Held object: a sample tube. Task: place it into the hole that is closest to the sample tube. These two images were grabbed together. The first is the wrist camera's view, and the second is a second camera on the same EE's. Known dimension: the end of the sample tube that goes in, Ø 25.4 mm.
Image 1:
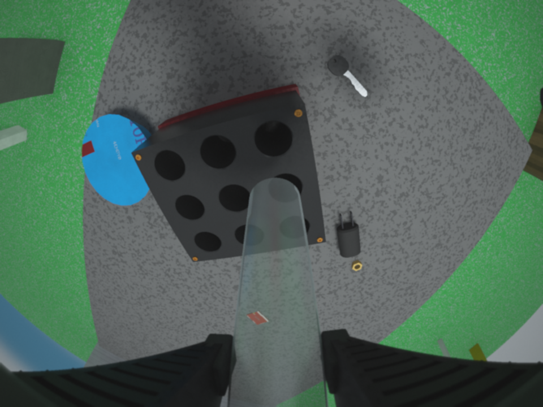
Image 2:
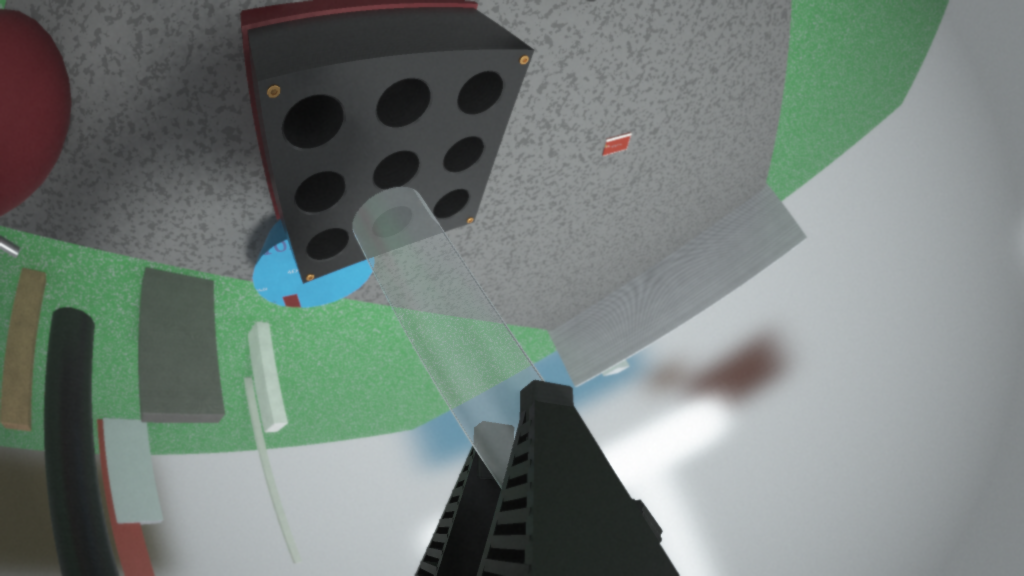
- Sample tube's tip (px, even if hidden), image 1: x=274, y=198
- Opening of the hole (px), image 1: x=273, y=139
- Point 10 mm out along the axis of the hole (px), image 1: x=273, y=145
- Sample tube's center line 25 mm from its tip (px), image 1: x=275, y=232
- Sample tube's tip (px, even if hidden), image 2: x=386, y=213
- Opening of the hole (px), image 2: x=314, y=123
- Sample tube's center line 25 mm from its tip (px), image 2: x=420, y=271
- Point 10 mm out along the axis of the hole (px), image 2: x=320, y=136
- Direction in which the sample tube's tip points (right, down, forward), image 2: [-0.54, -0.78, 0.31]
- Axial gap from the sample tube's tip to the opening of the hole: 57.3 mm
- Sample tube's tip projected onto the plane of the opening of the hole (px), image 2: x=337, y=122
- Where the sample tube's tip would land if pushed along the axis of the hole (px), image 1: x=273, y=153
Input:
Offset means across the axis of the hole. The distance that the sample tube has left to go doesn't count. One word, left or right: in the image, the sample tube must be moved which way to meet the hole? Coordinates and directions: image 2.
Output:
left
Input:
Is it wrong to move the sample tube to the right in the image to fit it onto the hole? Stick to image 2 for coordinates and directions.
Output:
Yes
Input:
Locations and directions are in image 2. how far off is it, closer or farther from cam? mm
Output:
farther, 5.1 mm
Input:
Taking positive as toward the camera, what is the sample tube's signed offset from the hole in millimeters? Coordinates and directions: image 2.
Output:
-5.1 mm
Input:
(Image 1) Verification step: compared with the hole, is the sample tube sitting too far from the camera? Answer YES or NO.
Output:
YES
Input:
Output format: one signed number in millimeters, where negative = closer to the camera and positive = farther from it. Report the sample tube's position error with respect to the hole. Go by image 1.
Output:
10.1
